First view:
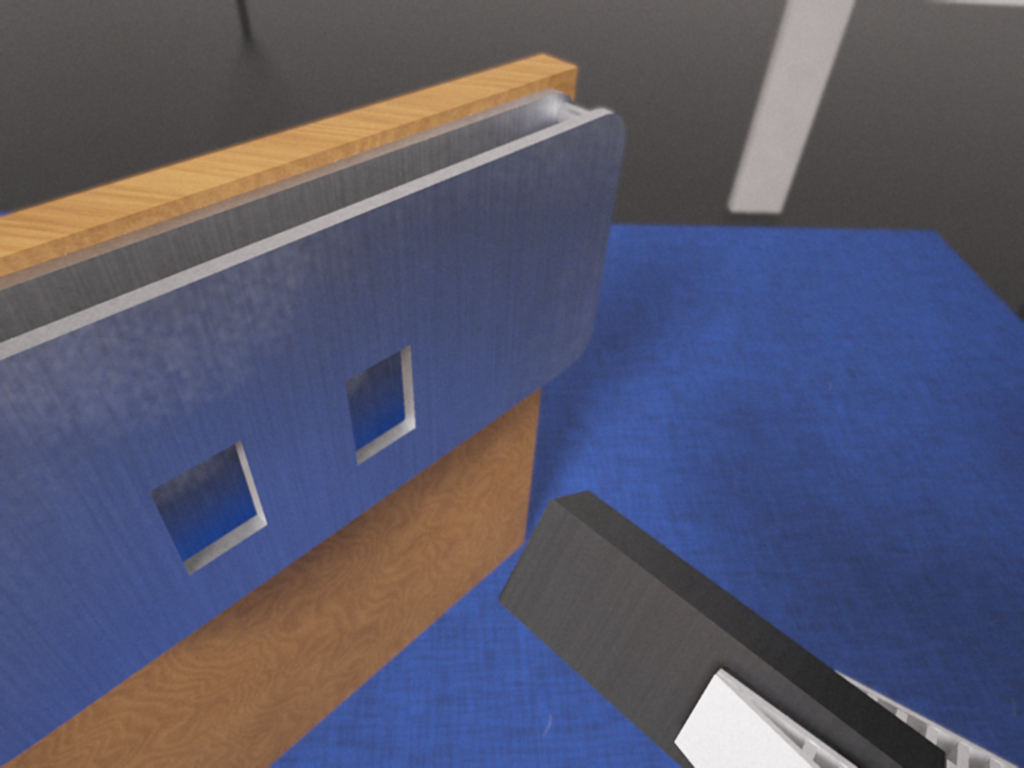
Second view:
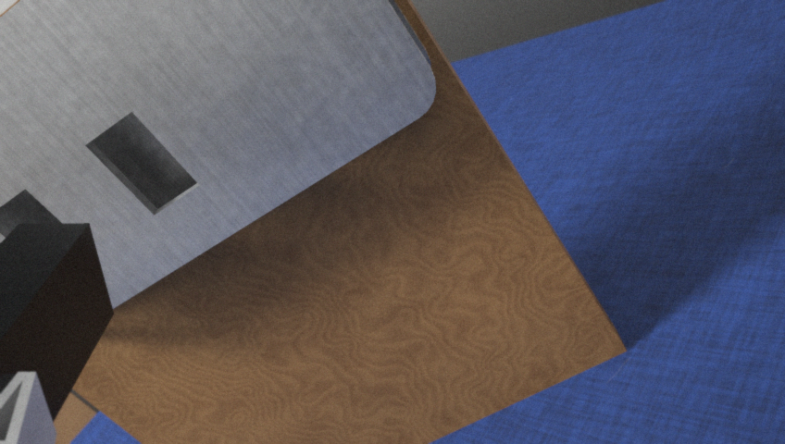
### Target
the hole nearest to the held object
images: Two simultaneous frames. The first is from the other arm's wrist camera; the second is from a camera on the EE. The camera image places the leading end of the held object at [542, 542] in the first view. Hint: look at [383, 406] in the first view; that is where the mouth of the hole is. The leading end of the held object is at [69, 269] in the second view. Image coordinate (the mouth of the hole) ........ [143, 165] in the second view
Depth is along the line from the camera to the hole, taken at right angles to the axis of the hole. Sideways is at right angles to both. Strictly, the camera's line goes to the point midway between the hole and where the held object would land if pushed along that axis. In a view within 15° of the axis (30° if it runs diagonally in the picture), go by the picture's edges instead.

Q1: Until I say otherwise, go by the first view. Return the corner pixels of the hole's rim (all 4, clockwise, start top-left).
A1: [345, 381], [410, 344], [415, 427], [357, 465]

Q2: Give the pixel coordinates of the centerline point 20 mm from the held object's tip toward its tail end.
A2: [630, 614]

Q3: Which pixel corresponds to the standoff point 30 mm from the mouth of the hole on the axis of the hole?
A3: [481, 485]

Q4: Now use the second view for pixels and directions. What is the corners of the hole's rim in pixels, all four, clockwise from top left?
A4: [85, 145], [131, 111], [199, 185], [154, 215]

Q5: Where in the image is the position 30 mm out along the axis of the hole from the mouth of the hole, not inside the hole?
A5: [101, 223]

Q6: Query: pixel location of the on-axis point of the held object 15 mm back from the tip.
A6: [35, 315]

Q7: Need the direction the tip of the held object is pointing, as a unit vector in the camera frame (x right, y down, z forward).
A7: [-0.02, -0.50, 0.86]

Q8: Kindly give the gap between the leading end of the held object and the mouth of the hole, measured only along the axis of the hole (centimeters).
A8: 4.69

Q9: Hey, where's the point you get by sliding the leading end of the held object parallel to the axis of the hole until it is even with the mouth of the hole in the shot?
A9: [141, 169]

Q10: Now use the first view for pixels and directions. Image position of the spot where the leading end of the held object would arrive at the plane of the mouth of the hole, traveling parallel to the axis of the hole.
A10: [379, 410]

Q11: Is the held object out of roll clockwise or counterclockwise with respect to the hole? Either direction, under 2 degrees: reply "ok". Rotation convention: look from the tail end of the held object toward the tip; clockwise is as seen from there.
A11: clockwise

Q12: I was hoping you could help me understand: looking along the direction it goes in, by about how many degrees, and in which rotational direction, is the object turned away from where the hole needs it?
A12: 33° clockwise

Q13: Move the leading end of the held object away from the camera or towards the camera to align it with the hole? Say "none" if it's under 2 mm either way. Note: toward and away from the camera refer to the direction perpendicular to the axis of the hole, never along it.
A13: none

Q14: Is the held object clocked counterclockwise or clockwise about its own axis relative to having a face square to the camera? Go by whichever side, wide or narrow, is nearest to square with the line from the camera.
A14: counterclockwise
